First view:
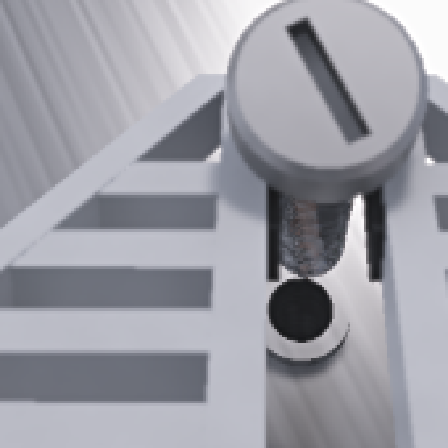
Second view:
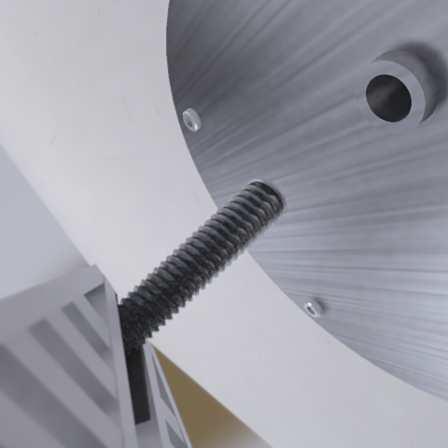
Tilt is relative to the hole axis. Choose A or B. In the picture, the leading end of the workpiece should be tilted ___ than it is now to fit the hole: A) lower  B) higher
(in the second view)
A
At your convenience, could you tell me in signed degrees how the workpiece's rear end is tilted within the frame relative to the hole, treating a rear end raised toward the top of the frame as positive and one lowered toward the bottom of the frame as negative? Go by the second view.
-5°
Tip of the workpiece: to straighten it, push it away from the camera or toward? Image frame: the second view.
Toward
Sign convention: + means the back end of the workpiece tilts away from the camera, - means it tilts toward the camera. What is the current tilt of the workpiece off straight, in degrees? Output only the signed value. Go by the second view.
-6
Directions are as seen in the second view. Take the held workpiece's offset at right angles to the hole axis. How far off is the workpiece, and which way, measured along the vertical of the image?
1 mm toward the bottom
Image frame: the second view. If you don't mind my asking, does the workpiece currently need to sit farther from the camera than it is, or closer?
farther
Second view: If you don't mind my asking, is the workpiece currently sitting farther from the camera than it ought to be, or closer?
closer
